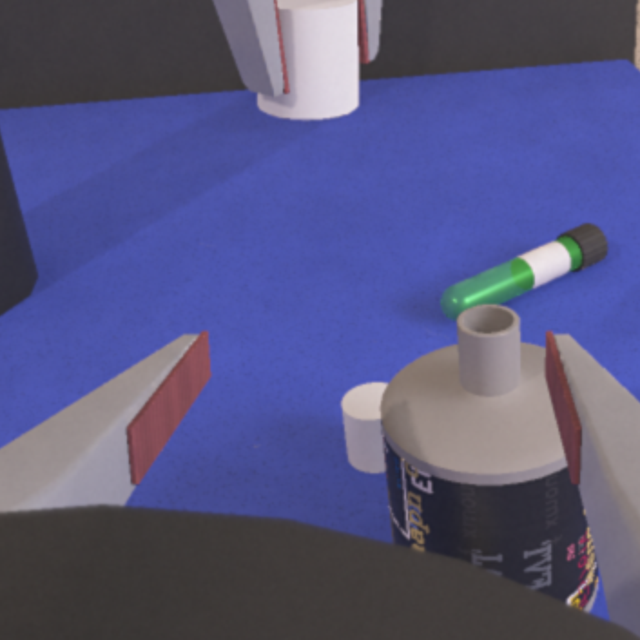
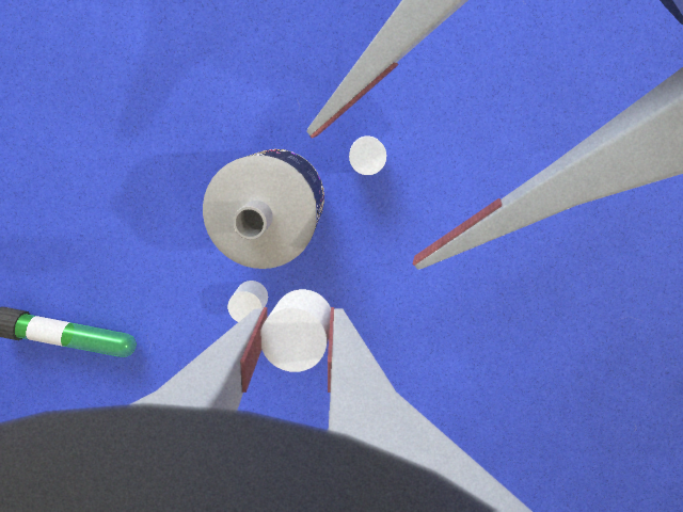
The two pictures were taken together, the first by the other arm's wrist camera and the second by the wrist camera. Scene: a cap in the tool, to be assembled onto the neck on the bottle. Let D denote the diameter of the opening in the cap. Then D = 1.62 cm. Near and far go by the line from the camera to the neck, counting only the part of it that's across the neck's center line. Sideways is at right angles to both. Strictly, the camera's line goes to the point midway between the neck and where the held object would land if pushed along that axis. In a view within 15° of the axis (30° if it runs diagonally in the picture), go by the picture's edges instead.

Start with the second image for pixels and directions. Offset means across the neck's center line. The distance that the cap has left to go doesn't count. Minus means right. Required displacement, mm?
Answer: 35 mm

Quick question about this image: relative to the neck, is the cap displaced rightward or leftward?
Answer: It's displaced rightward.

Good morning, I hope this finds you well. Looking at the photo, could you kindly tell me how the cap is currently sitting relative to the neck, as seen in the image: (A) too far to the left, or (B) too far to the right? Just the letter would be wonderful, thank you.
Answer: B

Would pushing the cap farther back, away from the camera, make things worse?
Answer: Yes

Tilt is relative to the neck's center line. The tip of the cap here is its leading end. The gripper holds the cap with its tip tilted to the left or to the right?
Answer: The tip is tilted to the right.

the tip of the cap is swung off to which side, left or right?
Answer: right
